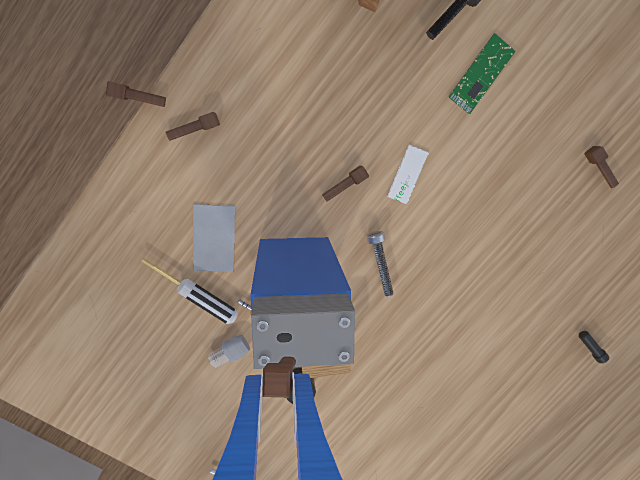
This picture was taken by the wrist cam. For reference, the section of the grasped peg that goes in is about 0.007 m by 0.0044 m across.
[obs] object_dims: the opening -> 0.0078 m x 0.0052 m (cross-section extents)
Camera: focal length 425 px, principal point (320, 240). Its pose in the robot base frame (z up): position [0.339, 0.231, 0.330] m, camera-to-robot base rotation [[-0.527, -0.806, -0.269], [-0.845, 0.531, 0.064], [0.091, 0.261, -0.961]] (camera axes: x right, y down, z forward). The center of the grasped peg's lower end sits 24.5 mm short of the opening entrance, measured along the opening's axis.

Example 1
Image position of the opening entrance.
(284, 337)

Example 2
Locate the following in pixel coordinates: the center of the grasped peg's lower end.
(288, 361)

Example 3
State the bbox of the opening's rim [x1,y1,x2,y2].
[276, 332, 292, 342]

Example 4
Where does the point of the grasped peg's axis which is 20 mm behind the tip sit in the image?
(282, 372)

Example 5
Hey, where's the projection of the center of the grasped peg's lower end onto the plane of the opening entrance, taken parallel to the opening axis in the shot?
(287, 335)

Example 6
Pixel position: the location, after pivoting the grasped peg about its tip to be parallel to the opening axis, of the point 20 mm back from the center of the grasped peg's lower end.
(289, 388)

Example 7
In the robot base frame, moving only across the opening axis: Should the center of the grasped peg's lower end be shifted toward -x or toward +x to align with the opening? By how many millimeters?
0.1 mm -x

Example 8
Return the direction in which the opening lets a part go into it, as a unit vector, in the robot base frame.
[0.00, 0.00, -1.00]

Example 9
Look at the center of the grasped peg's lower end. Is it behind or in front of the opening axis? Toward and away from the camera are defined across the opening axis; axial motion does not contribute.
in front

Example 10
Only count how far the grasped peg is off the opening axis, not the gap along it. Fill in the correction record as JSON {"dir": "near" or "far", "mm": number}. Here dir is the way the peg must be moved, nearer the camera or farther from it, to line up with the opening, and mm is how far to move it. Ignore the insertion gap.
{"dir": "far", "mm": 1.1}

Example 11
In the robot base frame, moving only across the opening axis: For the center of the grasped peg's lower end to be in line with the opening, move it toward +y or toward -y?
+y

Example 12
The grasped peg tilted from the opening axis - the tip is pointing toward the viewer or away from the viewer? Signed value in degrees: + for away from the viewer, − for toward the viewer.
20

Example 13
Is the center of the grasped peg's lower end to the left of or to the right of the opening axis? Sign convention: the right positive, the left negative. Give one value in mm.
1.5

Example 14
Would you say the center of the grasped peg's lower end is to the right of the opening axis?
yes

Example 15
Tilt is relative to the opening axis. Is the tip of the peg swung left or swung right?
It's swung right.

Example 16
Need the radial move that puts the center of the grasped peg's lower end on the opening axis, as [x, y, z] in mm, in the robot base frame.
[-0.1, 1.8, 0.0]

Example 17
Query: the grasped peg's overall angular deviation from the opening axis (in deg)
21
